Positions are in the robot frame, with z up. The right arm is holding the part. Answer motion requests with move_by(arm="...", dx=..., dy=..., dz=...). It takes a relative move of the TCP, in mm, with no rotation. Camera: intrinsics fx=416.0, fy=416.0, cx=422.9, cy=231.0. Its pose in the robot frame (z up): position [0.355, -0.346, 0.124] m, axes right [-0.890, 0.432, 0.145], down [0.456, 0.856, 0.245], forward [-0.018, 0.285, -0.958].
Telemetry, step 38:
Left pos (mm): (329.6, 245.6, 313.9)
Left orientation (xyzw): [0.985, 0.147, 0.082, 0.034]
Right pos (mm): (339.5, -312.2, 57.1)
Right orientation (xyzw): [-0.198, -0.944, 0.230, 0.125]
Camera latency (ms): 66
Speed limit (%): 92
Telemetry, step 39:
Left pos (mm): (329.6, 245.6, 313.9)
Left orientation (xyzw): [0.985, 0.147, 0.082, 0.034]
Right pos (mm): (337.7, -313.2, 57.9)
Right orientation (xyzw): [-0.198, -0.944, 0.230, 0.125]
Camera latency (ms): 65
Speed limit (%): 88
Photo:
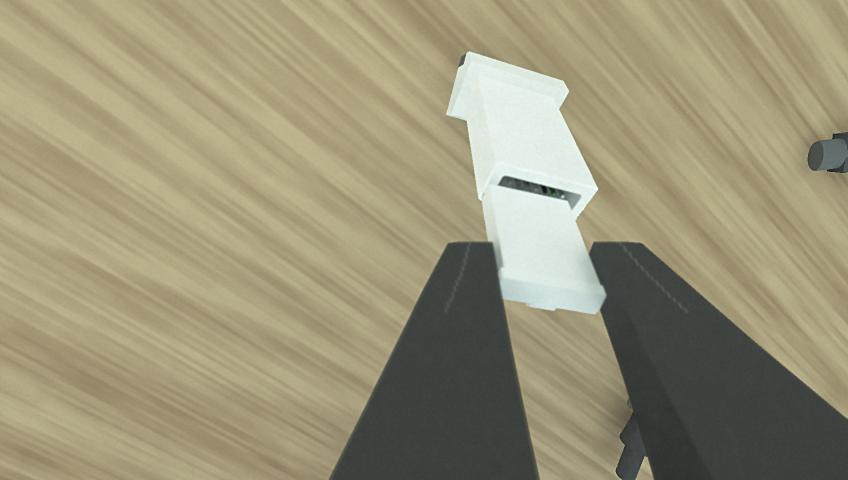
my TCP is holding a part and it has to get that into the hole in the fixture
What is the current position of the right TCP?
(337.7, -313.2, 57.9)

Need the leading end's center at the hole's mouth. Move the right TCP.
move_by(arm="right", dx=-3.1, dy=0.4, dz=-0.3)
